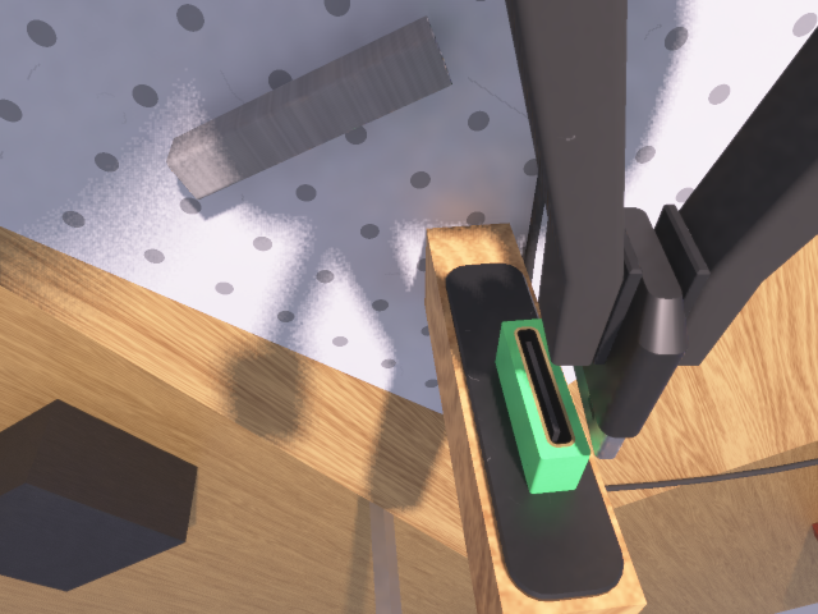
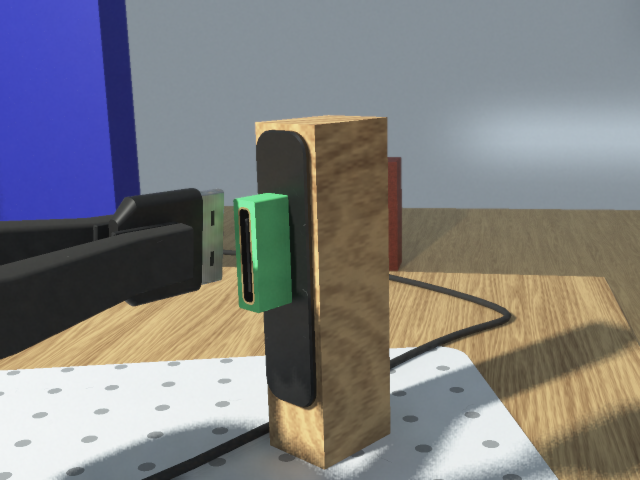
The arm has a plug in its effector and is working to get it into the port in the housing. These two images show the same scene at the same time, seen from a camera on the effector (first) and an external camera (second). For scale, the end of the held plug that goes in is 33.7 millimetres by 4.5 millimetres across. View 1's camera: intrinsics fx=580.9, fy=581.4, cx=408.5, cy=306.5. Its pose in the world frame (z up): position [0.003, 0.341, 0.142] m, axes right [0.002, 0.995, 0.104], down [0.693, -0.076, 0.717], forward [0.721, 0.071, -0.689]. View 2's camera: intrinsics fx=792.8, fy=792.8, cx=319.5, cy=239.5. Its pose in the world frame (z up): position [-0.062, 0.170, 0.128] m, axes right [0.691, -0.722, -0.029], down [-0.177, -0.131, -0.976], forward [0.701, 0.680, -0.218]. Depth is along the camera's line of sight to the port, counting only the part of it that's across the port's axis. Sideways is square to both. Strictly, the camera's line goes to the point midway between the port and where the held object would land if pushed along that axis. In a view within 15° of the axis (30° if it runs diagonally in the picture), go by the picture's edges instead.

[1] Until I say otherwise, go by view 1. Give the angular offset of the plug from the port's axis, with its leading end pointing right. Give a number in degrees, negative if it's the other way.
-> -1

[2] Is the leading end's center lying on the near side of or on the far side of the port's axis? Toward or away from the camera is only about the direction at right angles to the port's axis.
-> Near side

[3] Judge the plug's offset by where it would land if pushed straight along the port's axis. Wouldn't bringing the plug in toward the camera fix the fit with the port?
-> No

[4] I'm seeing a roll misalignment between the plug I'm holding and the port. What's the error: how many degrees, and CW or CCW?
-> 6° CW

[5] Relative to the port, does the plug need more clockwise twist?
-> No.
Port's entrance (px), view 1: x=542, y=381
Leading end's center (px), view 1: x=588, y=392
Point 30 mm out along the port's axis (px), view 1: x=566, y=294
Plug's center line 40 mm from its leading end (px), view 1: x=641, y=262
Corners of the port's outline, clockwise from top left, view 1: x=515, y=330, x=534, y=328, x=573, y=443, x=551, y=445
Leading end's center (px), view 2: x=219, y=234
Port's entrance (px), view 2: x=246, y=256
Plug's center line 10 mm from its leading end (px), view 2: x=197, y=239
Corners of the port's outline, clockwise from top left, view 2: x=239, y=208, x=248, y=210, x=253, y=303, x=244, y=300
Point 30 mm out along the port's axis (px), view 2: x=178, y=273
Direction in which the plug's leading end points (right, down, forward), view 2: [0.70, -0.16, 0.70]
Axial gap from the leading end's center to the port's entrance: 5 mm
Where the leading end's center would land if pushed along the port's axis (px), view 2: x=231, y=232
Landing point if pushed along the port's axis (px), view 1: x=583, y=405
